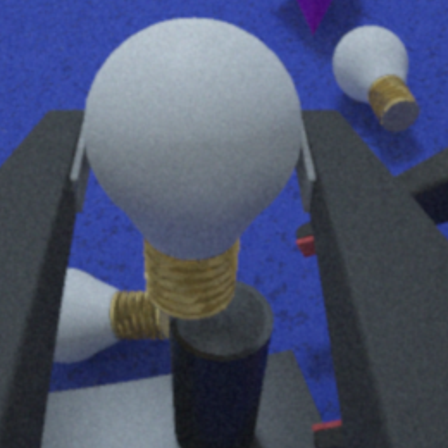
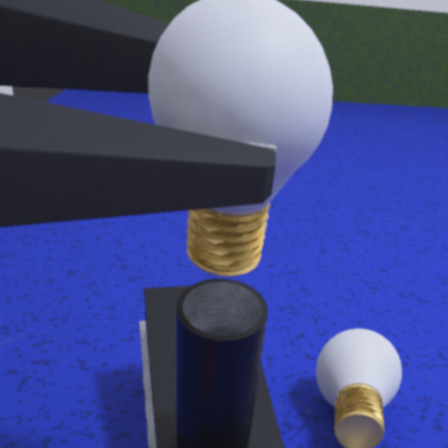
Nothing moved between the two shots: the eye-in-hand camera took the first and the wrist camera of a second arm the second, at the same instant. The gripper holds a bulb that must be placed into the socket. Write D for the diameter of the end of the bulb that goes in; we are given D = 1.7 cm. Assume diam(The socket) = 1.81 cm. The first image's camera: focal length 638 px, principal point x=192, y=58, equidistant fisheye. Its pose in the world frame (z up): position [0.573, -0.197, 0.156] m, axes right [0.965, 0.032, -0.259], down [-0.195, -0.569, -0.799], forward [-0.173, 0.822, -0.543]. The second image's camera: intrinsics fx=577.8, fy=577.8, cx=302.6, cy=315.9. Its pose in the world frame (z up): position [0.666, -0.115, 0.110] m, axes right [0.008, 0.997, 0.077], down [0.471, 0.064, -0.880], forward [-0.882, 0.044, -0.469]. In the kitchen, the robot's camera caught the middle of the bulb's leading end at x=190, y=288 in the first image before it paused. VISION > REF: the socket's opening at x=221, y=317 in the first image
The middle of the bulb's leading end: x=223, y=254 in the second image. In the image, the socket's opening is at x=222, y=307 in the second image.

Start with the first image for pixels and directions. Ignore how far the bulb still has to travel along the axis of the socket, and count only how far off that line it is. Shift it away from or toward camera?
Away
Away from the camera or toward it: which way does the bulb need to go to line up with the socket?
away
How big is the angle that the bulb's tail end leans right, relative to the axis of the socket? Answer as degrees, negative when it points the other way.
+1
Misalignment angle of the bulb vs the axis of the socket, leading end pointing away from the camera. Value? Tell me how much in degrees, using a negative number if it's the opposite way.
-2
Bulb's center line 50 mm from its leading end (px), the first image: x=194, y=52
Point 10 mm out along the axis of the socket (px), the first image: x=222, y=287
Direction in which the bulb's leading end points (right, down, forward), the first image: [-0.01, 0.88, 0.48]
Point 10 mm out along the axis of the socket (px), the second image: x=225, y=274
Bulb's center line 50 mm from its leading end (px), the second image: x=250, y=20
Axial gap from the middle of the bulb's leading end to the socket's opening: 11 mm
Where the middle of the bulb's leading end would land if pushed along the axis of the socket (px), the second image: x=221, y=290
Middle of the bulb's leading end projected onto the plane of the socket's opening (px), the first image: x=190, y=321
